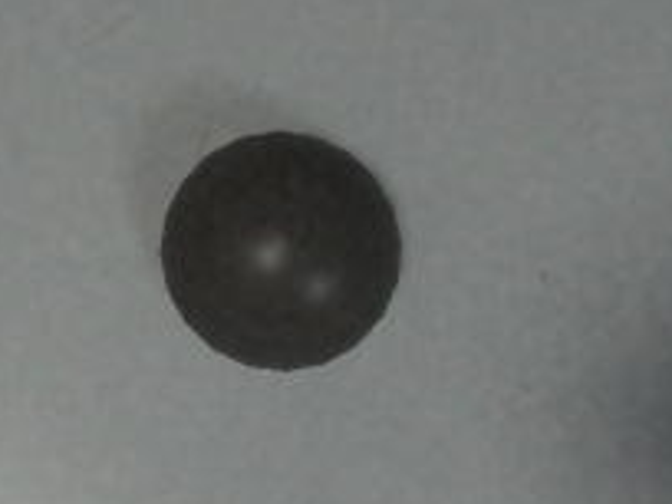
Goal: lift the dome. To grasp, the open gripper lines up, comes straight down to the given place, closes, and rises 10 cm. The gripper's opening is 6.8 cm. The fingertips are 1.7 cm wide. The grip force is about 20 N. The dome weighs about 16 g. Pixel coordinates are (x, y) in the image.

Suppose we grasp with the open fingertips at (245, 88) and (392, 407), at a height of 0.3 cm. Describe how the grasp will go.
It's held firmly, and lifts cleanly.
